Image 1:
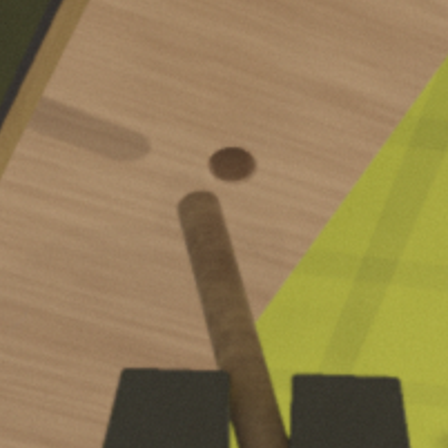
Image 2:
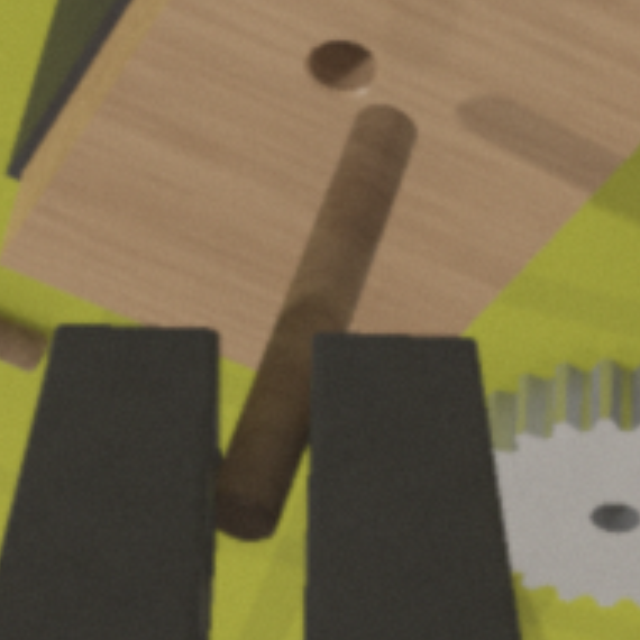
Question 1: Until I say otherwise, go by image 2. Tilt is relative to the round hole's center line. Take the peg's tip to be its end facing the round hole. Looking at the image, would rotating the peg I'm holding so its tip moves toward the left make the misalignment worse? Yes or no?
No
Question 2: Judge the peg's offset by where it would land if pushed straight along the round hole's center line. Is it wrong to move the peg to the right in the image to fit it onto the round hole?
Yes
